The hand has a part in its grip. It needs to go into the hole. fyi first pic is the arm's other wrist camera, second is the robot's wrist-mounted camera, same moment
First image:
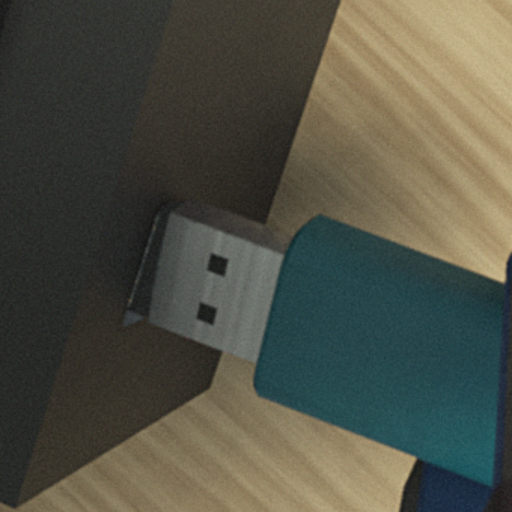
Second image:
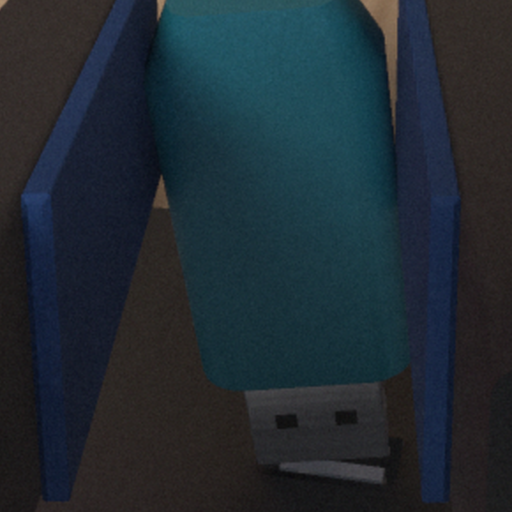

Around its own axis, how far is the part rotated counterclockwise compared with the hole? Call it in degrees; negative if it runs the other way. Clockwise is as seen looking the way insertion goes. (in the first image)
12
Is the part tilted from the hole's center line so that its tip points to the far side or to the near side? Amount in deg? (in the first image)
1 deg to the near side
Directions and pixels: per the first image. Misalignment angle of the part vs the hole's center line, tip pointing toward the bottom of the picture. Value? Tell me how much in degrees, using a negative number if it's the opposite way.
2
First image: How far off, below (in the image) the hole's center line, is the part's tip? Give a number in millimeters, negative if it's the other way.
-1
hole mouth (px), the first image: (152, 263)
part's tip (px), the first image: (167, 259)
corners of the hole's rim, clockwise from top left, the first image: (160, 205), (183, 199), (145, 317), (120, 328)
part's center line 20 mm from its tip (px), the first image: (362, 333)
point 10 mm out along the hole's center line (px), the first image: (247, 303)
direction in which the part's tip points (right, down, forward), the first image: [-0.94, -0.35, 0.08]
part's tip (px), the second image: (323, 441)
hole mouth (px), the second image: (333, 453)
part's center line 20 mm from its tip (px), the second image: (299, 281)
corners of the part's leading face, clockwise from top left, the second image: (260, 425), (388, 417), (389, 458), (257, 466)
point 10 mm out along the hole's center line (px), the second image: (323, 380)
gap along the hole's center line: 1 mm
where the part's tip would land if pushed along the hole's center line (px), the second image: (324, 449)
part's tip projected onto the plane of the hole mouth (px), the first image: (156, 254)
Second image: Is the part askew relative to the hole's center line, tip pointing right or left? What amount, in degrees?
1 deg right
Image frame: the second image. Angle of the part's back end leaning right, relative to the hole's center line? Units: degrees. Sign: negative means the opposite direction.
-1
